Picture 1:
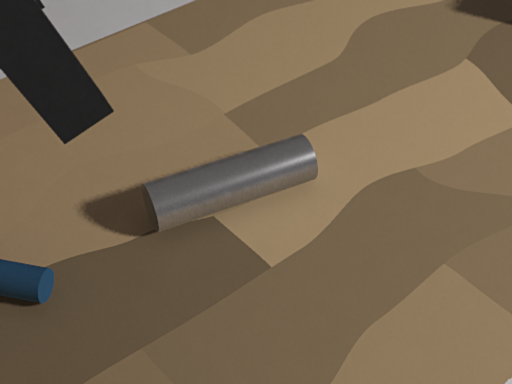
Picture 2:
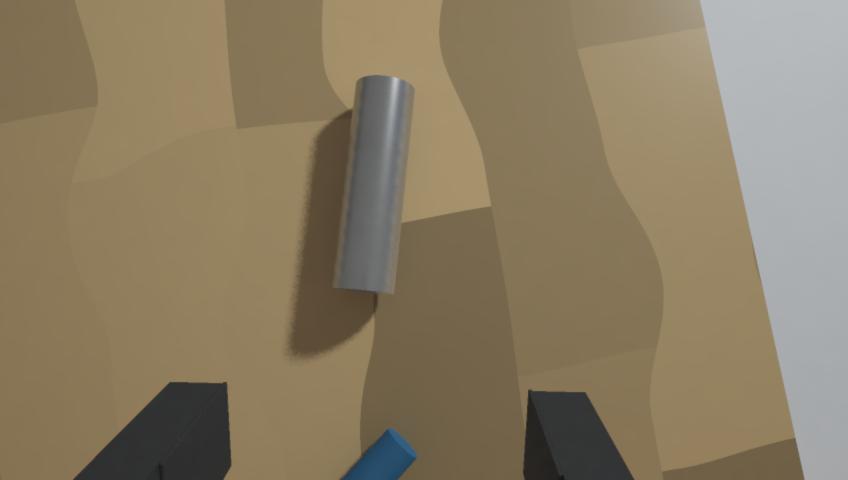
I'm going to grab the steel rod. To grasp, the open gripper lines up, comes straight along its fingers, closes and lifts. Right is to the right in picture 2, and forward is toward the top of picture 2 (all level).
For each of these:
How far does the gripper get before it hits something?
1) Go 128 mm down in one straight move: About 119 mm
